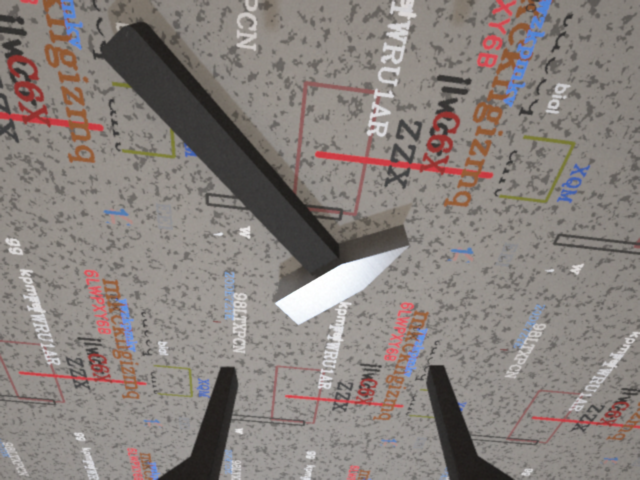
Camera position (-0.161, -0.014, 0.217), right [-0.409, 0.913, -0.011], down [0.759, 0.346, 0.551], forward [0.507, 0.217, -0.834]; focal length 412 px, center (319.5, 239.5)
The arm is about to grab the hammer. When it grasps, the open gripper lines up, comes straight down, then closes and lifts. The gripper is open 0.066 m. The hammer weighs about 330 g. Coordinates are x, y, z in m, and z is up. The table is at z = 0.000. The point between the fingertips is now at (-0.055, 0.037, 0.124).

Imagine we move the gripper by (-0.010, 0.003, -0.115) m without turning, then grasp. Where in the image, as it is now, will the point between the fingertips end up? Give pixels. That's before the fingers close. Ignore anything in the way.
(340, 198)

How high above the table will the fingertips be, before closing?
0.009 m

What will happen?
A finger hits the hammer on the way in.
